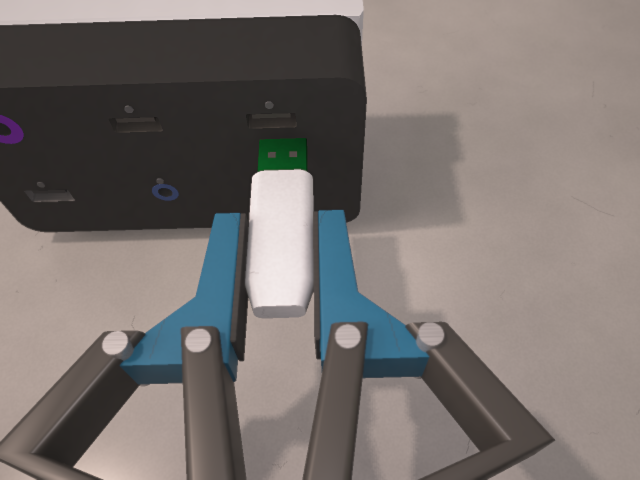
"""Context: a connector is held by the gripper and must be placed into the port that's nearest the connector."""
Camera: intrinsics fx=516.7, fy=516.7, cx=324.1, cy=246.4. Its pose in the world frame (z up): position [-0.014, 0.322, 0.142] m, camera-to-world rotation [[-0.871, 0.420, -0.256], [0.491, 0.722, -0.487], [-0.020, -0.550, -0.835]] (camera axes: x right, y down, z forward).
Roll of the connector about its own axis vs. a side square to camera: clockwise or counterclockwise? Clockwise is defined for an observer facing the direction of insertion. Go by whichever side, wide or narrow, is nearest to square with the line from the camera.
Counterclockwise
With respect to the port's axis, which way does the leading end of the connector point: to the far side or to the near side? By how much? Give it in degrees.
0°
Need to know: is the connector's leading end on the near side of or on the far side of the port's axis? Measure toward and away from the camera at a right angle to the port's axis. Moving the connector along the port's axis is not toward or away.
Far side
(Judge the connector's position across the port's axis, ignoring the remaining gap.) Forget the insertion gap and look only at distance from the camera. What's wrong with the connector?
Too far from the camera.
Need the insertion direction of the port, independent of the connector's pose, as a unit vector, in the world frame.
[-0.47, -0.88, 0.00]
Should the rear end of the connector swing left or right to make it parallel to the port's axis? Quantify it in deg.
0°
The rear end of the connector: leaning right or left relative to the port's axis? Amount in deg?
0°
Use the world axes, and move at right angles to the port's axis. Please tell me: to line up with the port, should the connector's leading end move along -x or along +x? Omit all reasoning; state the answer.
+x
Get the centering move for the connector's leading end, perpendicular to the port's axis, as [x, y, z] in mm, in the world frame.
[2.3, -1.3, 5.4]
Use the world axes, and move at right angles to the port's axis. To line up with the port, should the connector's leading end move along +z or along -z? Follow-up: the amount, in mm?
5.4 mm +z
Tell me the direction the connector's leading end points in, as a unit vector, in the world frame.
[-0.47, -0.88, 0.00]
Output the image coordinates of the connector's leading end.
[283, 144]
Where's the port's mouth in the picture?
[271, 120]
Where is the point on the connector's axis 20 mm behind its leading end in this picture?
[282, 206]
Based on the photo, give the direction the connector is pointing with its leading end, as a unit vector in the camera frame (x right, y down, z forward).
[-0.02, -0.84, 0.55]
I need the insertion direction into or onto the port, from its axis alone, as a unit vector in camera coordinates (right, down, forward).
[-0.02, -0.83, 0.55]
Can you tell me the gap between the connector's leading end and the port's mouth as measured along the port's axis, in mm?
2.9
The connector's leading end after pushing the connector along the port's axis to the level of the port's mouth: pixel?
[283, 136]
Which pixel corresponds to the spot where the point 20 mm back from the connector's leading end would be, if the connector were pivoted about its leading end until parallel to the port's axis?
[281, 206]
